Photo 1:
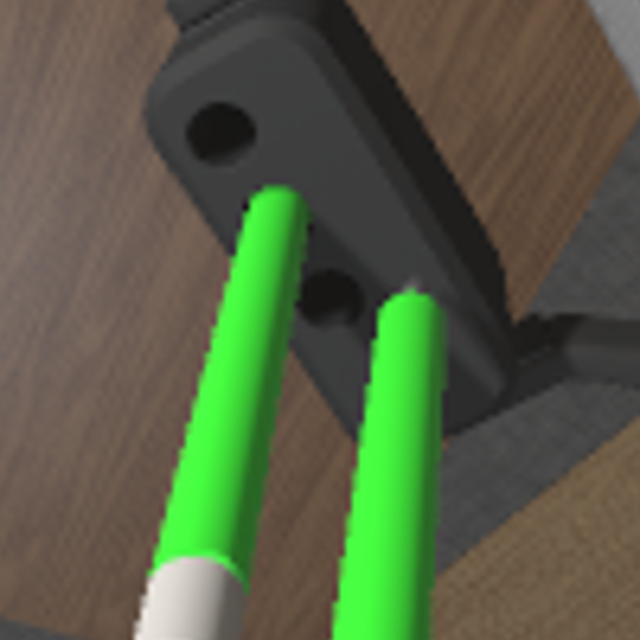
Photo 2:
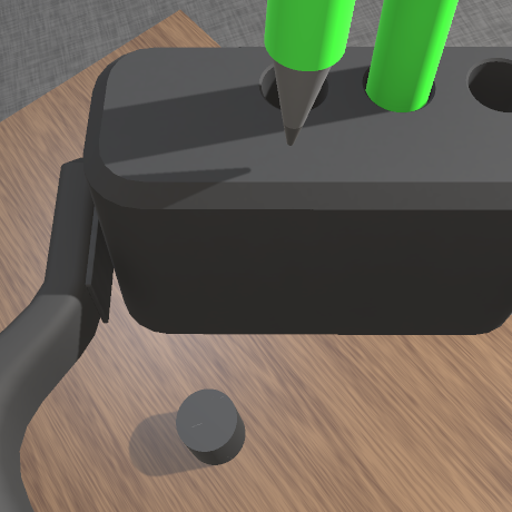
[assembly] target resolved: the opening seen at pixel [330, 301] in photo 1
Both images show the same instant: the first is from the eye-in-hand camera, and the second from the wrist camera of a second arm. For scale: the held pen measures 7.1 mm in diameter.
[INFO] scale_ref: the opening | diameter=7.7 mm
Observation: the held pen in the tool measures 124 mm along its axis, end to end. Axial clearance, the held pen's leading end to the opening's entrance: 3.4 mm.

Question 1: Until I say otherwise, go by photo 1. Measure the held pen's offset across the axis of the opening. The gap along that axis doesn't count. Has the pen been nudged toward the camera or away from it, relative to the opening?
Toward it

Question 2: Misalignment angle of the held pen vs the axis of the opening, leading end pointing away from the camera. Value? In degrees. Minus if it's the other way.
1

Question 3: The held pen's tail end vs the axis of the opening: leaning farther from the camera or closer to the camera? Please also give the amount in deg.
Closer, 1°

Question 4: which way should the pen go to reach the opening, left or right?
left
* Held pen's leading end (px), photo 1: (416, 277)
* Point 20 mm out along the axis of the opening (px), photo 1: (322, 372)
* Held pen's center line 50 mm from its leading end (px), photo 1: (397, 477)
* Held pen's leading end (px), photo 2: (290, 142)
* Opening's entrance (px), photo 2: (295, 84)
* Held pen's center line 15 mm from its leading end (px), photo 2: (305, 35)
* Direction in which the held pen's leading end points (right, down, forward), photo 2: [-0.03, 0.58, 0.81]
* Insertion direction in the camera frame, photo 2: [0.01, 0.56, 0.83]
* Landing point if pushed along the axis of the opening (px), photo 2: (288, 162)
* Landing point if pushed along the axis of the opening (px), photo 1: (416, 267)

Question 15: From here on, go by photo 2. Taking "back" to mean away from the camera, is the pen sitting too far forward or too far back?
too far forward

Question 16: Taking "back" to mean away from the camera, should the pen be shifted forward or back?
back

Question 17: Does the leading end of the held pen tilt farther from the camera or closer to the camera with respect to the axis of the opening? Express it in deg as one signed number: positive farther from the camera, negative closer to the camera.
-1
